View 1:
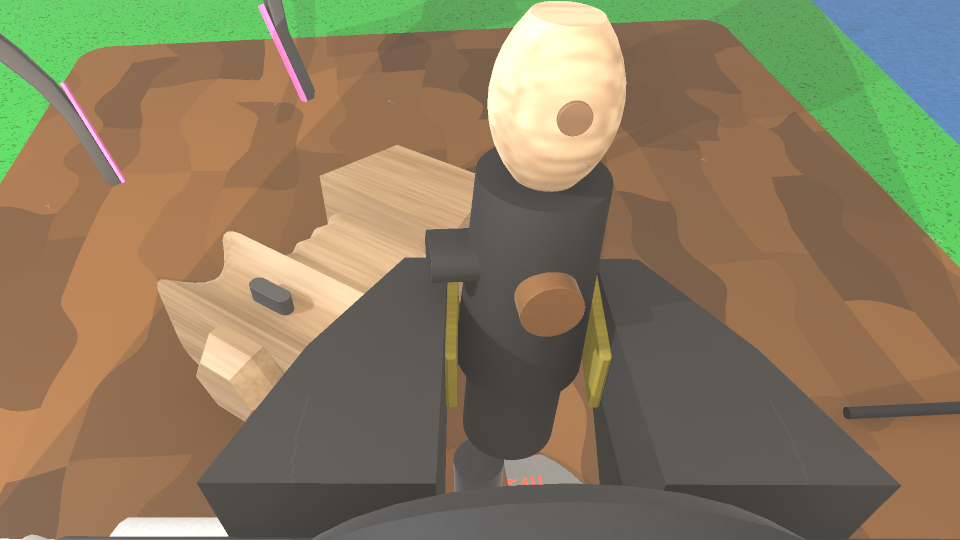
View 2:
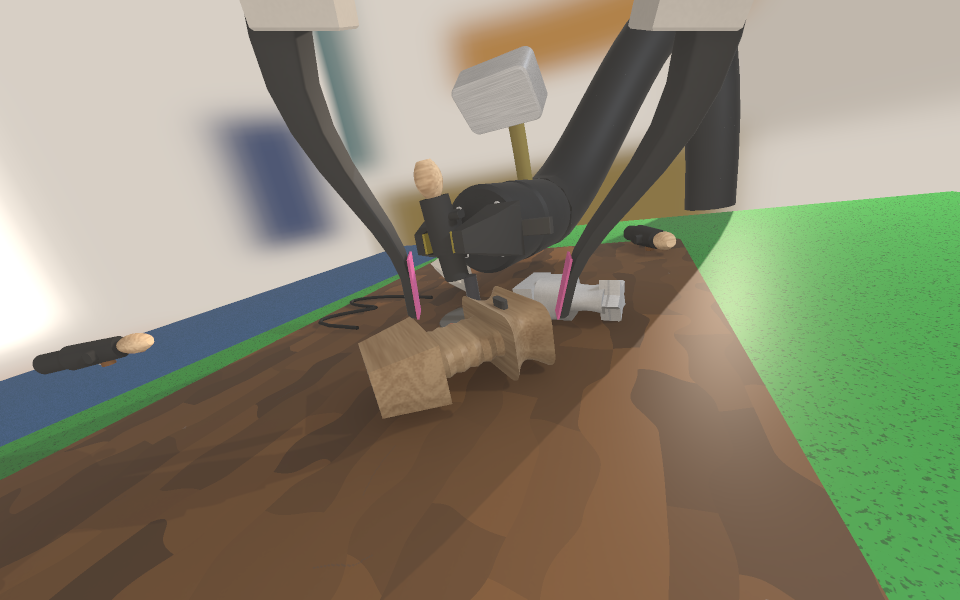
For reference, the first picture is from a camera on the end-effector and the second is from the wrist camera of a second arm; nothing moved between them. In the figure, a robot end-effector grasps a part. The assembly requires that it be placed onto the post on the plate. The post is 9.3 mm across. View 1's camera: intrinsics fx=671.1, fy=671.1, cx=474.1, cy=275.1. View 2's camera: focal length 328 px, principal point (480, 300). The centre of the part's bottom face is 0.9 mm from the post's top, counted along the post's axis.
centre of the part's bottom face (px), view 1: (507, 423)
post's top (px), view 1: (478, 459)
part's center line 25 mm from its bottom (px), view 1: (521, 328)
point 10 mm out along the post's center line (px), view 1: (479, 428)
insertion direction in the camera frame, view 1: [-0.01, 0.72, 0.69]
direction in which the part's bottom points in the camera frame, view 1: [-0.06, 0.77, 0.63]
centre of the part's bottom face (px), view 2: (457, 277)
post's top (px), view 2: (469, 275)
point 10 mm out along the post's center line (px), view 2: (467, 261)
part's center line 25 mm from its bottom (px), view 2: (447, 242)
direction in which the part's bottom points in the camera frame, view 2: [0.25, 0.90, 0.35]
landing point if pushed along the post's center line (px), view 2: (457, 278)
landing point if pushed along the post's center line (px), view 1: (507, 425)

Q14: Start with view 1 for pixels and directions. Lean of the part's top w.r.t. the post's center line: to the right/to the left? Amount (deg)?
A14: right, 3°

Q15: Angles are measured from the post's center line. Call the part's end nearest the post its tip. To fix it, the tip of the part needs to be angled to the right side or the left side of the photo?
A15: It needs to be angled to the right side.

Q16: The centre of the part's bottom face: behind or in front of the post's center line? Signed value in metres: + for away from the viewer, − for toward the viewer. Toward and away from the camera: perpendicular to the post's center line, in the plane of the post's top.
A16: 0.008

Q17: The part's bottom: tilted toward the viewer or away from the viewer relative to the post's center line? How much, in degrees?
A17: toward, 5°

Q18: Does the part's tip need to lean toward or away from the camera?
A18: It needs to lean away from the camera.
